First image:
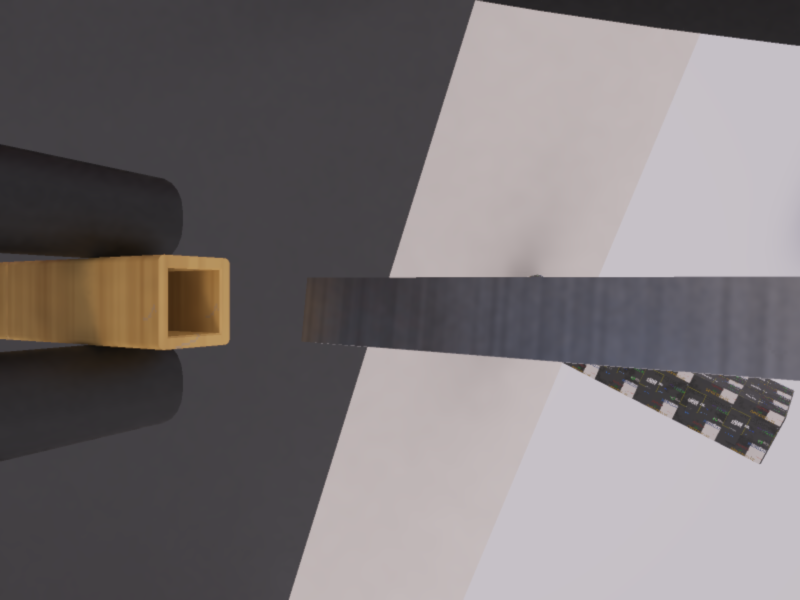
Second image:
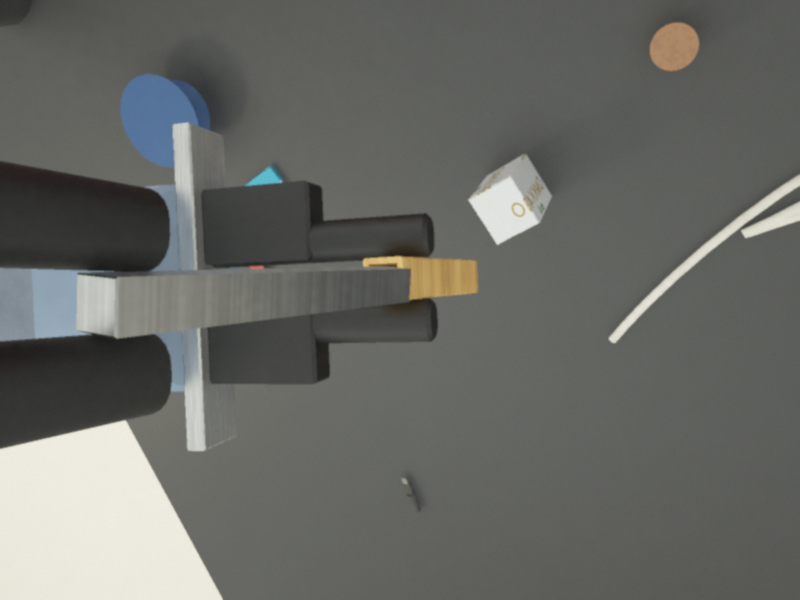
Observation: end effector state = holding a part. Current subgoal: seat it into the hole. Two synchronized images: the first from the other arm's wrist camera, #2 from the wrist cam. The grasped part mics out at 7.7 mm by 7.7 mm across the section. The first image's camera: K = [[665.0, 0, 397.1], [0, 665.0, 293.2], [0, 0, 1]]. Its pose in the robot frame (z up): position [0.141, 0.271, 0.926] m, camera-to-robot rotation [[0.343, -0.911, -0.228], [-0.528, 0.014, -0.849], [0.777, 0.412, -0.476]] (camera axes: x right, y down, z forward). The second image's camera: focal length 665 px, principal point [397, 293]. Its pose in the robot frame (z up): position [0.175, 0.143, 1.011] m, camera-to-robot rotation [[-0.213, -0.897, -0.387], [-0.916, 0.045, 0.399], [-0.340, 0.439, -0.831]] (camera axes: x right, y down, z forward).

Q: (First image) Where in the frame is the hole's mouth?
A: [196, 301]
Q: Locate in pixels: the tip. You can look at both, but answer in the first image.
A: [324, 312]
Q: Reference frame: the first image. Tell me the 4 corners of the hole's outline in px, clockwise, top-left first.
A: [169, 267], [220, 270], [220, 333], [169, 336]
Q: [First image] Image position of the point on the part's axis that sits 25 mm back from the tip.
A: [504, 319]
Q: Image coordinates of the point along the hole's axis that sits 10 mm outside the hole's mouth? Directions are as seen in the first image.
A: [255, 302]
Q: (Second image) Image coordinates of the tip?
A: [396, 283]
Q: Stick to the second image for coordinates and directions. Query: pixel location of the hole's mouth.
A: [383, 279]
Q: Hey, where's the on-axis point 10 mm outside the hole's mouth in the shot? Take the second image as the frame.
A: [366, 279]
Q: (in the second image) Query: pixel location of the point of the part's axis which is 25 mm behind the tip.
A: [337, 288]
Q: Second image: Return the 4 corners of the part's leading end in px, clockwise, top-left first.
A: [382, 266], [411, 268], [409, 301], [380, 298]
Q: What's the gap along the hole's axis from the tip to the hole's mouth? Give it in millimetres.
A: 12.9 mm
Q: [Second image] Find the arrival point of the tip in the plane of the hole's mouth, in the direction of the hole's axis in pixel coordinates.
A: [416, 282]
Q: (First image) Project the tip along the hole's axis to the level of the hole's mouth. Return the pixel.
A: [249, 310]
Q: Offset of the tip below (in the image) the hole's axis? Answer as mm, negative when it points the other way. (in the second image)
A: +1.2
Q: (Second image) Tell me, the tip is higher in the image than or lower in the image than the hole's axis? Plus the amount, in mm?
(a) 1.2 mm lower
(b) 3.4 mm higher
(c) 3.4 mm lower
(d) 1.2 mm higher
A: a
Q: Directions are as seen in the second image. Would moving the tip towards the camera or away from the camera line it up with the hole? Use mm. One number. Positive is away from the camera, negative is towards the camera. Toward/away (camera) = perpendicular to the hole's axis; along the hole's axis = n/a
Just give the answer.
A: +9.2
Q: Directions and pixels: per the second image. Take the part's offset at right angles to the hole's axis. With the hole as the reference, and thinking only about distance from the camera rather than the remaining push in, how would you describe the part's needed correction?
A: Further from the camera
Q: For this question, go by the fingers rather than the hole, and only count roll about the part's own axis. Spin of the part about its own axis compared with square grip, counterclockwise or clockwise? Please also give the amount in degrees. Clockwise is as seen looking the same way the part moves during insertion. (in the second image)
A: 5.5° clockwise
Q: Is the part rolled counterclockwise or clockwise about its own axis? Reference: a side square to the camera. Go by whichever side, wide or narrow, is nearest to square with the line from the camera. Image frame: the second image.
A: clockwise
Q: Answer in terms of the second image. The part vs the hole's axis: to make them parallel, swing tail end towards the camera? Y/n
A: yes
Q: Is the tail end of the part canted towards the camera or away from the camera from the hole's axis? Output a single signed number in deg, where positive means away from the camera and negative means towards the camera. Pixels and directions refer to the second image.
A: +4.9
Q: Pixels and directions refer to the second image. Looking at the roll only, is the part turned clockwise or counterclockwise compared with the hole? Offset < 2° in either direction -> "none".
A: clockwise
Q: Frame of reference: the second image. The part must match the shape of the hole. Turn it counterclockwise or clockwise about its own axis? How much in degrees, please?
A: 6.7° counterclockwise
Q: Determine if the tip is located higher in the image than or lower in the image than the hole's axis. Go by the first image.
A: lower
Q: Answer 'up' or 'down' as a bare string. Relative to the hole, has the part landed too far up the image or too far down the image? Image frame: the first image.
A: down
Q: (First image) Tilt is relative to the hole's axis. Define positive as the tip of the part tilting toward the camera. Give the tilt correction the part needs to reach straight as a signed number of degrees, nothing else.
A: 4.8
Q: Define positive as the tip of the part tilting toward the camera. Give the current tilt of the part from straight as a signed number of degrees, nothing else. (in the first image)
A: -4.8
